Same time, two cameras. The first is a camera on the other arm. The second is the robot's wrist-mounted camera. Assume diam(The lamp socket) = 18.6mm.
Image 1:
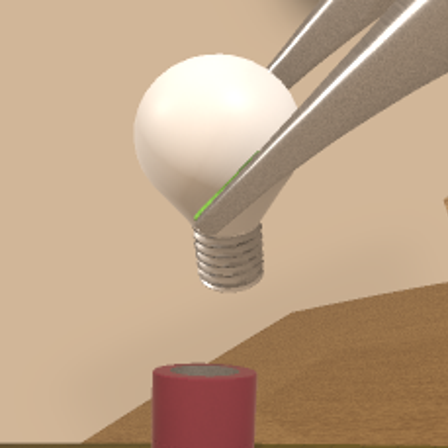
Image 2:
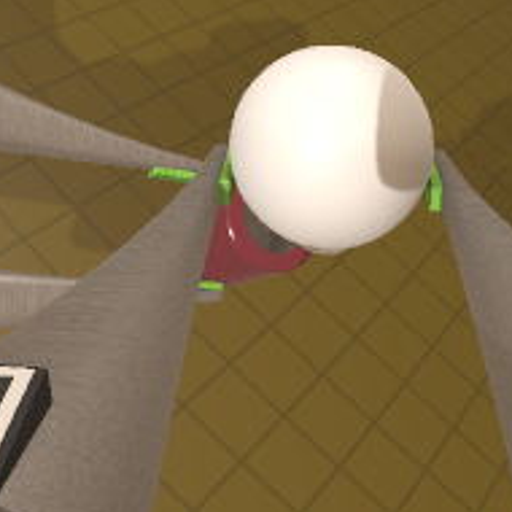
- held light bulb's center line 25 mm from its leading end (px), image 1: (223, 188)
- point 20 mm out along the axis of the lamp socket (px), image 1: (206, 295)
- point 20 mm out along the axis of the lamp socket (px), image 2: (321, 200)
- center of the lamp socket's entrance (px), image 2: (275, 217)
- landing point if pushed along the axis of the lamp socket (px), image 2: (265, 240)
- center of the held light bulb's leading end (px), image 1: (231, 275)
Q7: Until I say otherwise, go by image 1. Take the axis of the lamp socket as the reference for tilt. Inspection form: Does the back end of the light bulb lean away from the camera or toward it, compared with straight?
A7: The back end leans 34° toward the camera.
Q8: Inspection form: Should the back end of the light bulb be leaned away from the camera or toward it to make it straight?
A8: The back end should be leaned 34° away from the camera.
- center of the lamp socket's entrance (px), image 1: (204, 370)
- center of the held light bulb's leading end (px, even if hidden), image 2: (325, 220)
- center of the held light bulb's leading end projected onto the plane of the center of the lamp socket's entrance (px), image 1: (228, 372)
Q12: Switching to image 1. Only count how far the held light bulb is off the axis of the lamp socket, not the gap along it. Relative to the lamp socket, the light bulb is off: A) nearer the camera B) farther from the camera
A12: A
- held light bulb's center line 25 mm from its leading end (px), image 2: (329, 176)
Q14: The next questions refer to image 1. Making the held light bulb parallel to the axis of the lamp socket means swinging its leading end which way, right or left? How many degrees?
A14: 6 degrees left
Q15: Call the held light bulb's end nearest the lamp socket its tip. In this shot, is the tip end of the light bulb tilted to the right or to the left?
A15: It's tilted to the right.
